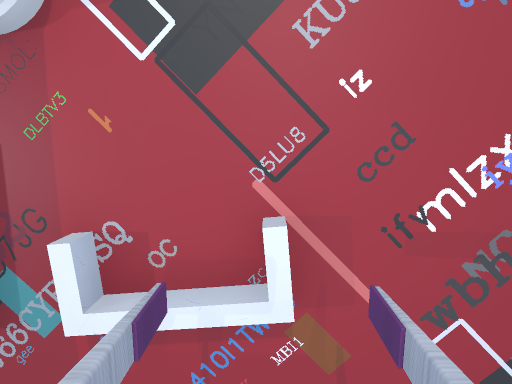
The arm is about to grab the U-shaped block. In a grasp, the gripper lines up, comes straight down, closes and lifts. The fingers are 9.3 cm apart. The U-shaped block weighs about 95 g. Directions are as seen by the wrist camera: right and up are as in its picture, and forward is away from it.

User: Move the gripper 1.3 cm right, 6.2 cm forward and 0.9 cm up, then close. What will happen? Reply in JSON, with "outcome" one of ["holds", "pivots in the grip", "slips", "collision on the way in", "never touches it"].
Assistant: {"outcome": "holds"}

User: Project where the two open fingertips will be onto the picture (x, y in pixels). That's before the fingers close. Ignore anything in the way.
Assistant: [212, 252] and [354, 254]

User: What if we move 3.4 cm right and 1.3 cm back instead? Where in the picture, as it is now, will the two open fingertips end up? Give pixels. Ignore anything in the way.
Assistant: [237, 306] and [460, 311]

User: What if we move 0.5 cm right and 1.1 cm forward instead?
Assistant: [183, 289] and [371, 293]

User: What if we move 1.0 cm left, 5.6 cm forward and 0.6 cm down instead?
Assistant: [176, 277] and [321, 279]

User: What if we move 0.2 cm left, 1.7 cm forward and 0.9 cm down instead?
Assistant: [173, 303] and [353, 307]

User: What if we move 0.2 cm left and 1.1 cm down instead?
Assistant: [163, 319] and [365, 324]

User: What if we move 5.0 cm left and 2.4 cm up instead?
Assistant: [60, 245] and [259, 248]

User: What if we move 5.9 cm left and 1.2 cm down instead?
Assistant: [40, 323] and [239, 327]
